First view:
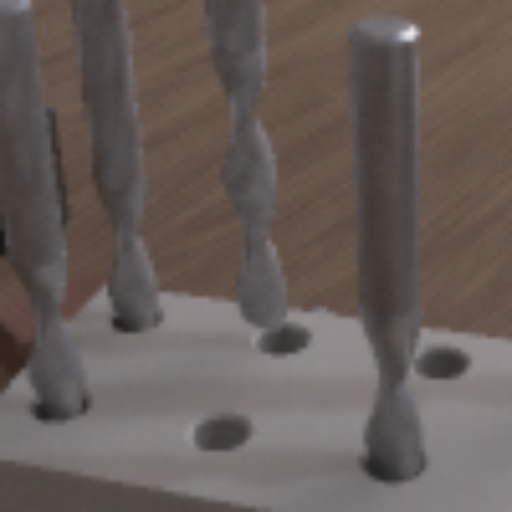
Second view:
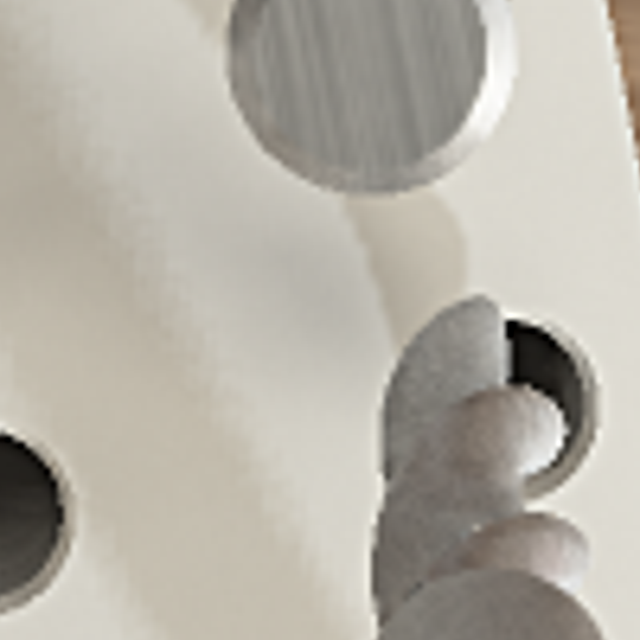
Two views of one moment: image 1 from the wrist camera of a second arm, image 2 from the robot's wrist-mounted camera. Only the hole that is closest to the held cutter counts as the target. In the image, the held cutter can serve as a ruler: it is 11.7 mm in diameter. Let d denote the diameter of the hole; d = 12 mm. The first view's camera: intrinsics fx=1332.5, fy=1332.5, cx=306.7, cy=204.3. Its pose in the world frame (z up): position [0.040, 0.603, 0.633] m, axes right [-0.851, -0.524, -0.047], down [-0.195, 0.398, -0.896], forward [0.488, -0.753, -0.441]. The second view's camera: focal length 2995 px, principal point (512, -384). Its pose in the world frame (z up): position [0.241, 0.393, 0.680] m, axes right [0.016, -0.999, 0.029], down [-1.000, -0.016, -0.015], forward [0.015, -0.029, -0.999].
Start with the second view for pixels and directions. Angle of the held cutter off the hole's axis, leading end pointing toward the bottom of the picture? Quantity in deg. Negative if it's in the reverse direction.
1
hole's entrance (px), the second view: (500, 407)
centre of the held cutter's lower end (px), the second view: (468, 379)
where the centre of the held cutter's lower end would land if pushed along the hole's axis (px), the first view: (265, 340)
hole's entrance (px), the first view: (281, 338)

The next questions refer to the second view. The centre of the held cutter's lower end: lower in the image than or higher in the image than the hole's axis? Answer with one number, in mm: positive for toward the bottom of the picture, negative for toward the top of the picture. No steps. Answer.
-3

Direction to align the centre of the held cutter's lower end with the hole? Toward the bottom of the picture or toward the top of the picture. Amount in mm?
down, 3 mm
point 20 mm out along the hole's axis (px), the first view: (276, 262)
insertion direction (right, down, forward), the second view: [-0.03, 0.01, 1.00]
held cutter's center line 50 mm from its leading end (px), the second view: (483, 588)
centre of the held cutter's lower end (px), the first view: (263, 321)
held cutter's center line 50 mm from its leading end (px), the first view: (244, 118)
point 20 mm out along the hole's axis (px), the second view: (508, 486)
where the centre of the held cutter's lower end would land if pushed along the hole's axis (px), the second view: (467, 362)

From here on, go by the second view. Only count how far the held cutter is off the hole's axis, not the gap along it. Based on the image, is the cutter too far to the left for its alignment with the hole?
Yes

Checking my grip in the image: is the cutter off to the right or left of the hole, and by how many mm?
Left, 2 mm
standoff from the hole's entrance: 5 mm
